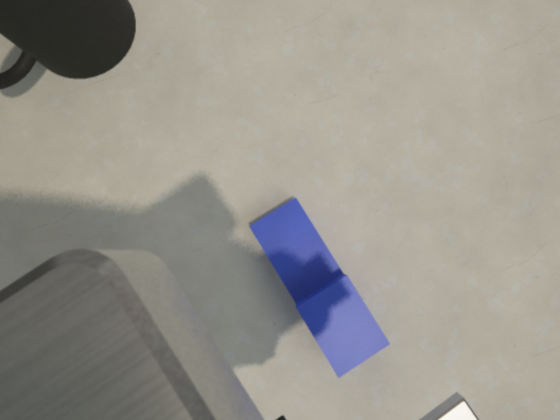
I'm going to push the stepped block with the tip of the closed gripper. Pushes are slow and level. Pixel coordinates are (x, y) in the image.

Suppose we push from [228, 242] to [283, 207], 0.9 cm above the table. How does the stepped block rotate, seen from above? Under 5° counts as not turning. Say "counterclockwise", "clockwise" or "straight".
clockwise

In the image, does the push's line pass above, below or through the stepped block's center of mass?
Above it

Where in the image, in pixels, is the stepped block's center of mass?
[323, 295]

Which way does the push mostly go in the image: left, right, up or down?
right
